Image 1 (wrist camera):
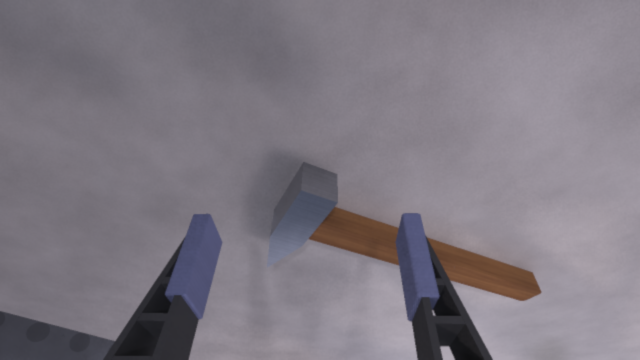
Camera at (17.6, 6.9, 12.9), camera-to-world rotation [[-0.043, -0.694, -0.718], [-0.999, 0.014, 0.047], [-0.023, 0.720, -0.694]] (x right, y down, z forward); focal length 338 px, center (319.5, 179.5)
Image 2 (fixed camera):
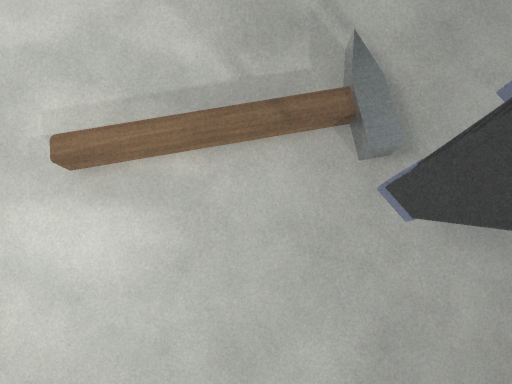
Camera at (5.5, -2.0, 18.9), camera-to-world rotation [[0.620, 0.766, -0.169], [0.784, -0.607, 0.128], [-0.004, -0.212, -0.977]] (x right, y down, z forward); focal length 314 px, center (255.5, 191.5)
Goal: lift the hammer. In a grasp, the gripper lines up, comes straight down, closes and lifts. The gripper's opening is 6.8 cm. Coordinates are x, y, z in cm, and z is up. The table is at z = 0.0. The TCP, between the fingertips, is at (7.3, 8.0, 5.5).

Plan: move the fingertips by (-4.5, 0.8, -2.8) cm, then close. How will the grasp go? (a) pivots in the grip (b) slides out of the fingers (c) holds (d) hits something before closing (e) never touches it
e

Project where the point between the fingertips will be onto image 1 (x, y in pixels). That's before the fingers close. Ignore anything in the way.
(299, 235)
